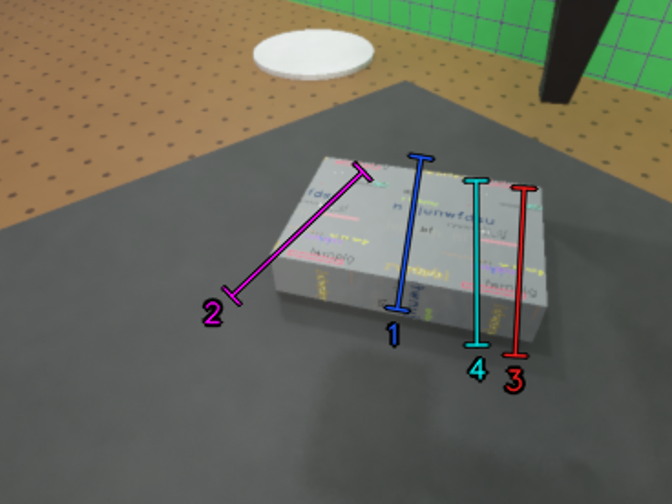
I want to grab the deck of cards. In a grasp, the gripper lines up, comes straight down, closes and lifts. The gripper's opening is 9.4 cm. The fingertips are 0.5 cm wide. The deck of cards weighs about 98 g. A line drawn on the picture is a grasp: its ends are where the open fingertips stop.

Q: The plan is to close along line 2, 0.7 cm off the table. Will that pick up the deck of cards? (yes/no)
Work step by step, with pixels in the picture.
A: Open fingertips: (231, 296) and (362, 171)
Way in: clear.
The fingers overlap it by 1.2 cm from their tips.
They meet a corner or a slope.
That's too steep for friction to hold.
Answer: no
